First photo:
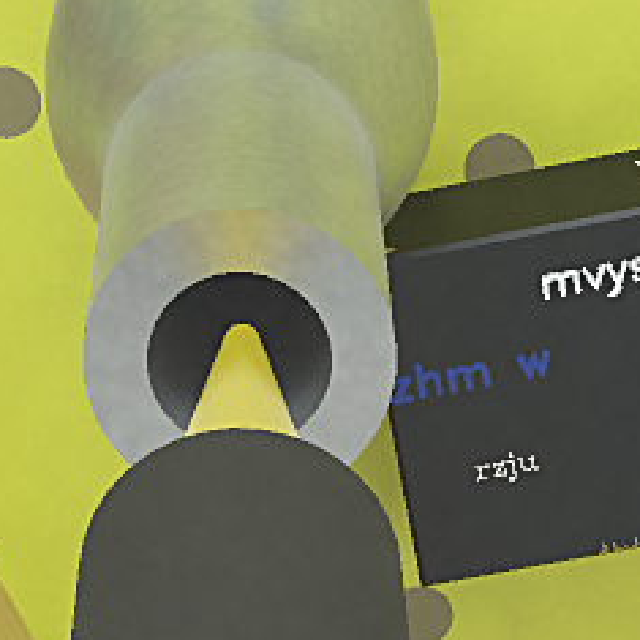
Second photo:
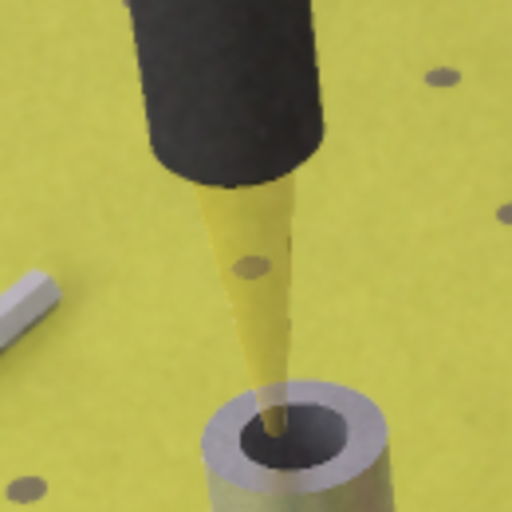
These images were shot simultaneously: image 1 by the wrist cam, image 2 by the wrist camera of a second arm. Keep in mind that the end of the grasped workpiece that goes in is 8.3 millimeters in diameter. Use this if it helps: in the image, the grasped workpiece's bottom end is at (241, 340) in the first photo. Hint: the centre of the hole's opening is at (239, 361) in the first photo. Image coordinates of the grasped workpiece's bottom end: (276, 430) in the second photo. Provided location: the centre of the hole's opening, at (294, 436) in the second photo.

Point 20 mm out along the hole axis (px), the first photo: (238, 527)
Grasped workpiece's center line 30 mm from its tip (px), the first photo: (240, 605)
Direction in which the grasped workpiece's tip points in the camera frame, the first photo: [-0.01, -0.52, 0.86]
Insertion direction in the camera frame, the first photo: [-0.01, -0.52, 0.86]
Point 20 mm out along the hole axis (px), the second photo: (268, 228)
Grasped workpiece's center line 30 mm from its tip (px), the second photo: (234, 107)
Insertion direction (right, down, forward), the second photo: [0.03, 0.70, 0.71]
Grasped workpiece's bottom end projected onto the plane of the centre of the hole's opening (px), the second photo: (277, 440)
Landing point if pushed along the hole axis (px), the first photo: (242, 333)
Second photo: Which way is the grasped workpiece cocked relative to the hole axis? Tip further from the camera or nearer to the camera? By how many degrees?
0°
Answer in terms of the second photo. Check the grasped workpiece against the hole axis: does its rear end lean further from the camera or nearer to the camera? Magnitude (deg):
0°
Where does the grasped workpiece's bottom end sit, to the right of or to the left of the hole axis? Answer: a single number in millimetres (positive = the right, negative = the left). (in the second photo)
-1.4
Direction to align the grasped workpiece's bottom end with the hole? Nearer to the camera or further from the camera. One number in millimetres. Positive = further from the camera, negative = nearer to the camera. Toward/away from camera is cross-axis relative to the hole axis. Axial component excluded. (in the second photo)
0.3
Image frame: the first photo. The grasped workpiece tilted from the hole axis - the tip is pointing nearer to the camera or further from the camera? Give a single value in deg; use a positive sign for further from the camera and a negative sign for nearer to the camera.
0
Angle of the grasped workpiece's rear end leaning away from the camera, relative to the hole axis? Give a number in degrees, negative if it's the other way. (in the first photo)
0
